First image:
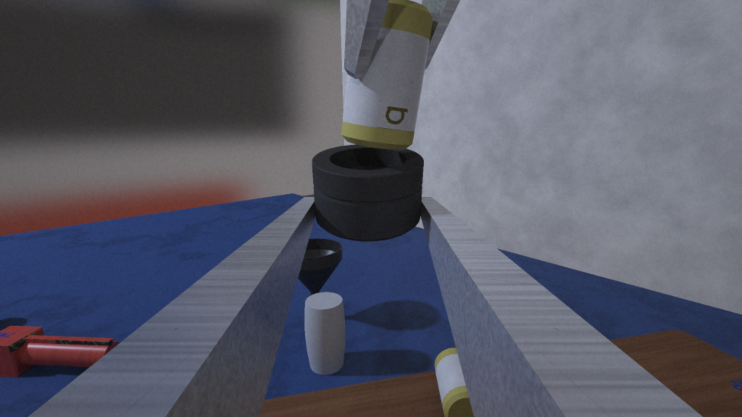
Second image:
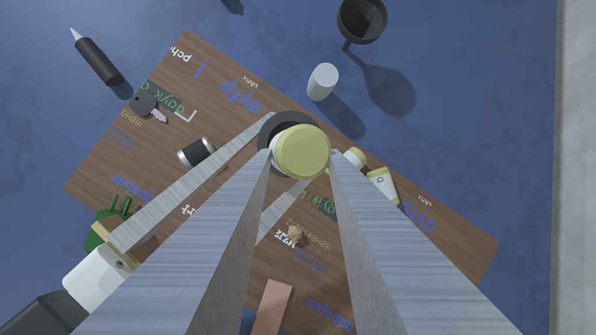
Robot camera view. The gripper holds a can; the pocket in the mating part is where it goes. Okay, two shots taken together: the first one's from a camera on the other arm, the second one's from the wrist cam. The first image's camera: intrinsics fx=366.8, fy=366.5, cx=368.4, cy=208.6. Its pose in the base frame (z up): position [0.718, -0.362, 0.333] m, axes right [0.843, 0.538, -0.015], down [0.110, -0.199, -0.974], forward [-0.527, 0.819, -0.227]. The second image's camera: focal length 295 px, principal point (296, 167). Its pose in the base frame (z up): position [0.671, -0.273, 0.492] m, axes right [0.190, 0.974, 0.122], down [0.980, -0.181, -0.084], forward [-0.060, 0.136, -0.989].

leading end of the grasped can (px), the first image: (376, 144)
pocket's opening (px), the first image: (367, 157)
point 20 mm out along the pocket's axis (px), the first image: (367, 100)
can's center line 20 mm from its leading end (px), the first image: (384, 83)
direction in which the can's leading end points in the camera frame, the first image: [-0.13, 0.95, 0.28]
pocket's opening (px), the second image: (290, 144)
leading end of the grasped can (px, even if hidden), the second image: (289, 151)
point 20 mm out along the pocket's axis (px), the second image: (289, 143)
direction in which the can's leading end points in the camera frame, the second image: [-0.18, -0.06, 0.98]
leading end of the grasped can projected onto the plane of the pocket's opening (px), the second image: (289, 151)
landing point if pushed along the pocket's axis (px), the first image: (375, 160)

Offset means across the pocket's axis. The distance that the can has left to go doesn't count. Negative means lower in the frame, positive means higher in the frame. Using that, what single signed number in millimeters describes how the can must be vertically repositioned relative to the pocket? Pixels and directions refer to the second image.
+4 mm

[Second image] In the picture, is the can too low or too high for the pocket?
It's too low in the picture.

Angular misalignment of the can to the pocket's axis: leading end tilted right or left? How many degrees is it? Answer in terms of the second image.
11 degrees left

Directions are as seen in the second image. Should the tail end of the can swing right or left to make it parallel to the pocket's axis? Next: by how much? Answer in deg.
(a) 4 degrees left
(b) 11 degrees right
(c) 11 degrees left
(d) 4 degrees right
c

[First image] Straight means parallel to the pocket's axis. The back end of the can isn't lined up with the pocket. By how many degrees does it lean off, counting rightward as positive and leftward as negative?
+7°
